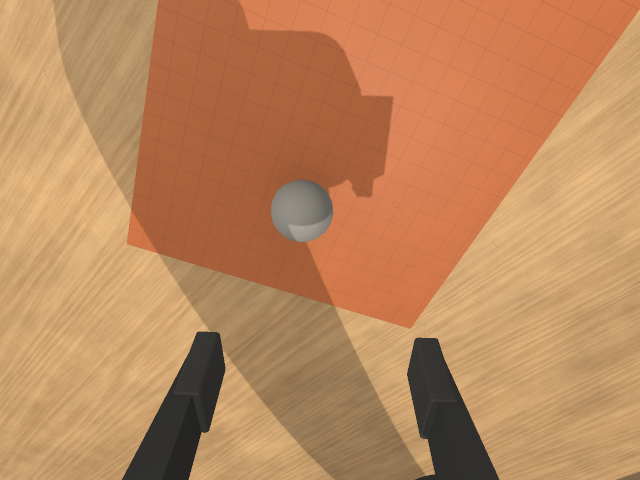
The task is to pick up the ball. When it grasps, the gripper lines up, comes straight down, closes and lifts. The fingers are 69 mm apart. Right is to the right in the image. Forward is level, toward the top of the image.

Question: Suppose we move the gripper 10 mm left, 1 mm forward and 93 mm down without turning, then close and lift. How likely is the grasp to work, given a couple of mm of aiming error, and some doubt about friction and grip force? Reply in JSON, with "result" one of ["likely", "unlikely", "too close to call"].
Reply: {"result": "too close to call"}

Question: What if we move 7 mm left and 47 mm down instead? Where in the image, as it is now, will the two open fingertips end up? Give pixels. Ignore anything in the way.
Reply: (230, 273) and (376, 277)

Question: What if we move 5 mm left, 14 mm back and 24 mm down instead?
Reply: (229, 329) and (385, 334)
